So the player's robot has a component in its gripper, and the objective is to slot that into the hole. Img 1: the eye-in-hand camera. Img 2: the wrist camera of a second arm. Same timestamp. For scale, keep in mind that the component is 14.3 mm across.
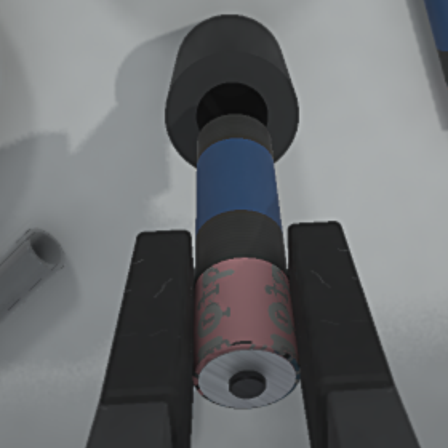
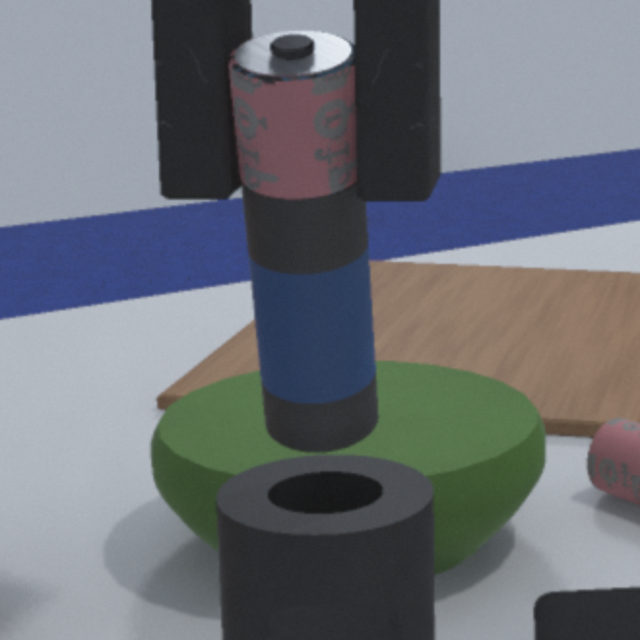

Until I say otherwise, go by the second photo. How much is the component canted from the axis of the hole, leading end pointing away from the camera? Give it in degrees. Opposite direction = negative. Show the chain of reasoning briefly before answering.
If it were straight, the component would be seen about 71° from end-on
It's seen about 55° from end-on
Its rear end leans 71 - 55 = 16° nearer to the camera, so its leading end points further from the camera
So: 16
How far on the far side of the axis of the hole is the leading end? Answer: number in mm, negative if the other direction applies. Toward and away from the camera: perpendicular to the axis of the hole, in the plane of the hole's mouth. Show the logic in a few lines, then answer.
The second photo: leading end at [322, 421], hole at [325, 492]
The first photo: leading end at [234, 142], hole at [232, 116]
Let g be the gap along the axis, d the offset away from the second photo's camera, and s the offset to the right in the second photo
s ≈ -0.2 mm
In the second photo it looks 8.8 mm out along the axis: 0.93 g + 0.37 d = 8.8
In the first photo it looks 5.1 mm out along the axis: 0.35 g - 0.92 d - 0.16 s = 5.1
Solving: g = 10.1 mm, d = -1.7 mm
So: -1.7
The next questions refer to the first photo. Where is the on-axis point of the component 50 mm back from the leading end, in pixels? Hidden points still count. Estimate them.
[247, 380]
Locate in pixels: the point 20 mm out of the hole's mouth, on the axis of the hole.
[234, 155]
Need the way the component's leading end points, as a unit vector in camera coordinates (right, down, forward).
[-0.05, -0.55, 0.83]
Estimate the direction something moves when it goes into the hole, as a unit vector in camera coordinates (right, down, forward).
[-0.04, -0.30, 0.95]
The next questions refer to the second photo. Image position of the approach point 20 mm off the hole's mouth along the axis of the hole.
[321, 342]
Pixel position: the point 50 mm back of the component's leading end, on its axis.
[293, 52]
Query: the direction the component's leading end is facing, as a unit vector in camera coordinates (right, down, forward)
[0.02, 0.87, 0.49]
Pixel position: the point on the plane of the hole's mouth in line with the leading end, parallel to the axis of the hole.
[324, 496]
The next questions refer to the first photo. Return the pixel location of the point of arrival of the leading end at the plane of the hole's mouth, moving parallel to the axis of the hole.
[233, 124]
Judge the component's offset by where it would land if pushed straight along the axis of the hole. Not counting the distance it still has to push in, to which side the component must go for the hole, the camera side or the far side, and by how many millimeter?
To the camera side, 1.7 mm.
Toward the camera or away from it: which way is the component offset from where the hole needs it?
Away
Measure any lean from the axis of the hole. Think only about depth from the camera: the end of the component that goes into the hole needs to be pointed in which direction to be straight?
Away from the camera
